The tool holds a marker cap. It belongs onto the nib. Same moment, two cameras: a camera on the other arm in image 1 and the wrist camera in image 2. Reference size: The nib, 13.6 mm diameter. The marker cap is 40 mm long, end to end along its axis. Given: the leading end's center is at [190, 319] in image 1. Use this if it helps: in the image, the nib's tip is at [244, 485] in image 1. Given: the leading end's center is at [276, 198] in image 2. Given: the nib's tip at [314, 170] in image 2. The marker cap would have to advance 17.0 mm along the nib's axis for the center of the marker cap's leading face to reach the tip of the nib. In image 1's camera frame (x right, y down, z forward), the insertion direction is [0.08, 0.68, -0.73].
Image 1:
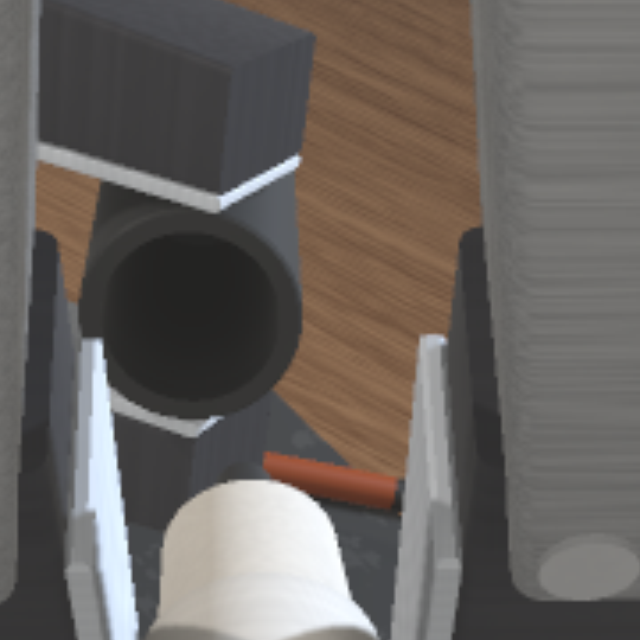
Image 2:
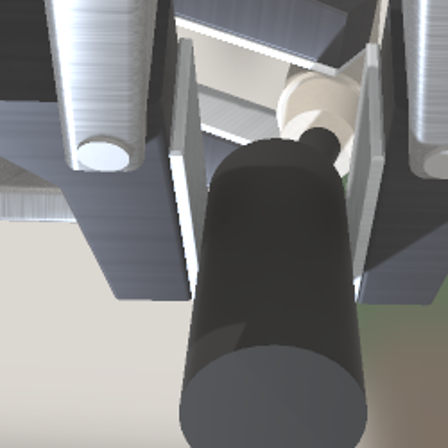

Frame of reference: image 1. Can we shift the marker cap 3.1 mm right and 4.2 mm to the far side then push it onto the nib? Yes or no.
No. Tilt the marker cap's rear end 2.6° left and 6.8° to the near side, pivoting on its leading end. Then make that move, and push it straight on.
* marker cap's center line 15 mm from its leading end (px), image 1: [195, 248]
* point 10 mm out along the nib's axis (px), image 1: [237, 411]
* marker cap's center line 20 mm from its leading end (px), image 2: [275, 289]
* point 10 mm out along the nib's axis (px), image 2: [308, 201]
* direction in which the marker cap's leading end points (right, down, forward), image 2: [-0.03, -0.56, 0.83]
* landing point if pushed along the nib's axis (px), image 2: [290, 145]
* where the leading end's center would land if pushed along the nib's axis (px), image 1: [197, 439]
